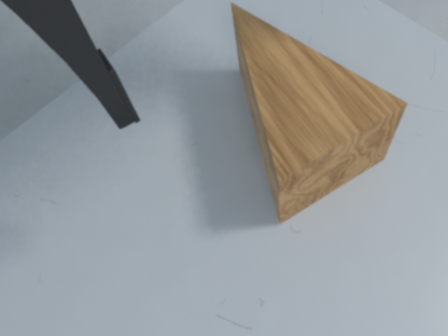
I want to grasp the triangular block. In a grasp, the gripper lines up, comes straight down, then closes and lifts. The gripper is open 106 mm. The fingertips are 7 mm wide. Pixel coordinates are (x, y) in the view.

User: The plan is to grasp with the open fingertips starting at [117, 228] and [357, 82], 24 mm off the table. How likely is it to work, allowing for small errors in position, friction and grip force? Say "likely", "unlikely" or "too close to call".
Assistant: likely
